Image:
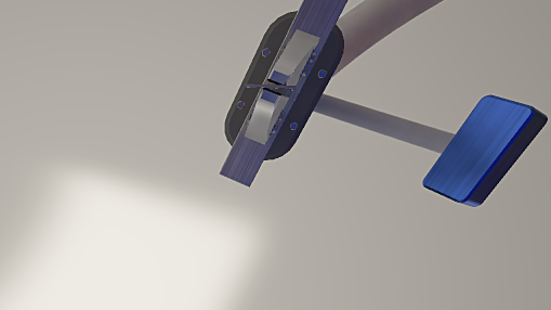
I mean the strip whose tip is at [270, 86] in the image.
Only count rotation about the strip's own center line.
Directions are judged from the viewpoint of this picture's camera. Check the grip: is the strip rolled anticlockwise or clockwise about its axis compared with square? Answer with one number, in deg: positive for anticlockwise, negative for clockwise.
18
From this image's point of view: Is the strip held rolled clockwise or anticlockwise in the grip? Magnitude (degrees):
anticlockwise, 18°
